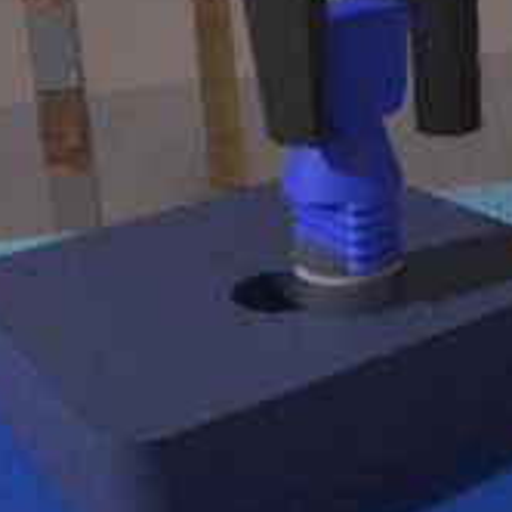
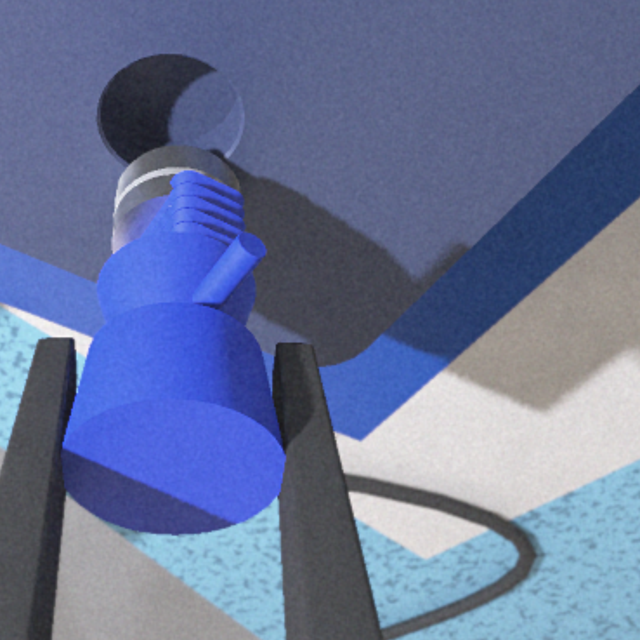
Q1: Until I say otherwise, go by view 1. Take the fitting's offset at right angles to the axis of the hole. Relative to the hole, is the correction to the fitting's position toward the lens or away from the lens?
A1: Away from the lens
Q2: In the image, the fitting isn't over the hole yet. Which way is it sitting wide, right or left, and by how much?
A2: Right, 12.5 mm
